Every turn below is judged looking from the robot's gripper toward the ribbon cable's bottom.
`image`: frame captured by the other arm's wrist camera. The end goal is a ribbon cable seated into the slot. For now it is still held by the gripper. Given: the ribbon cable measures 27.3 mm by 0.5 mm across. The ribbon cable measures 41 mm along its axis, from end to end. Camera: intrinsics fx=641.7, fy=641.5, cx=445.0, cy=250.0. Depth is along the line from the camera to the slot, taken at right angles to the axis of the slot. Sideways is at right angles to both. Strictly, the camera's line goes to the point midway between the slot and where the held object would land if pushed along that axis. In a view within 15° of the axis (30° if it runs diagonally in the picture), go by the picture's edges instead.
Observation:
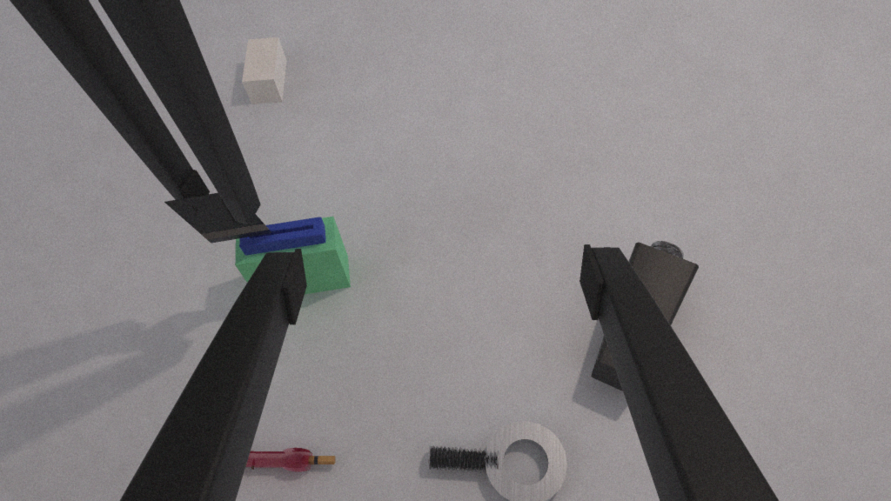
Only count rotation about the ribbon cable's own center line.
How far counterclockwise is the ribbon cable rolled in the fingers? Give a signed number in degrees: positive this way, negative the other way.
26
